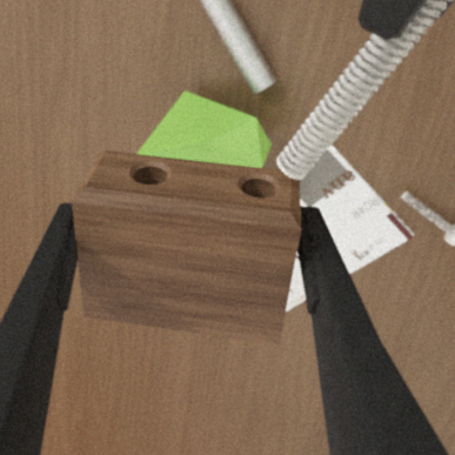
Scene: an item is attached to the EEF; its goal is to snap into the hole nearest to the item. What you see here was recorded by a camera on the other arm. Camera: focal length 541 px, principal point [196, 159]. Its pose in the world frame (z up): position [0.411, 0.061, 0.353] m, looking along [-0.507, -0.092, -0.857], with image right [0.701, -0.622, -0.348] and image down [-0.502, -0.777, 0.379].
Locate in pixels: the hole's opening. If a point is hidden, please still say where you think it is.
[259, 185]
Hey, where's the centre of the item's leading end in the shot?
[290, 167]
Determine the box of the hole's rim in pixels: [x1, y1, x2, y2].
[241, 175, 276, 195]
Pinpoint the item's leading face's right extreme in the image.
[304, 175]
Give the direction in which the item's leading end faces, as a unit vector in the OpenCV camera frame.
[-0.43, 0.67, 0.60]
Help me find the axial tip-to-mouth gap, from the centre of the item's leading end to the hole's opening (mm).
4 mm
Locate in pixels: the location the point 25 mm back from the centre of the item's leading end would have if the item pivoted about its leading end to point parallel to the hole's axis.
[313, 29]
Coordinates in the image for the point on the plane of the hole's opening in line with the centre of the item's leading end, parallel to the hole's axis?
[287, 187]
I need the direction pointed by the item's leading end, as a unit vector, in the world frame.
[-0.94, -0.31, -0.11]
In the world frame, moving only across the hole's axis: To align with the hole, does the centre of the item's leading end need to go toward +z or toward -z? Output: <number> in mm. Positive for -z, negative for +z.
-1
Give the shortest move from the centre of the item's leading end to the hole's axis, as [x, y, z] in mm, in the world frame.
[-3.4, 3.4, 1.3]
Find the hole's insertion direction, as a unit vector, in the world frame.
[-0.72, -0.68, -0.13]
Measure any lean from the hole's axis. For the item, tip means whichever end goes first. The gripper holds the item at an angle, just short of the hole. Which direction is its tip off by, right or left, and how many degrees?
Left, 24.2 degrees
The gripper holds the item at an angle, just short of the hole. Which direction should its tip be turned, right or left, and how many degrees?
Right, 24.2 degrees
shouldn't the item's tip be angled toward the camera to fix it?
yes
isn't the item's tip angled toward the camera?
no
